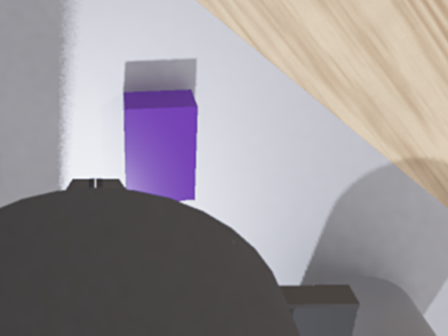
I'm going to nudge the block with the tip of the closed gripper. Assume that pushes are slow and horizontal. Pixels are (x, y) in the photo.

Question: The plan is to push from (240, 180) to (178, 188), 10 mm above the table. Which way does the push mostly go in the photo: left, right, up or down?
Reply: left

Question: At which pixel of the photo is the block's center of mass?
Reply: (159, 146)

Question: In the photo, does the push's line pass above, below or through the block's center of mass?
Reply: Below it

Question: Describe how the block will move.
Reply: It slides, and turns clockwise by about 25° (seen from above).
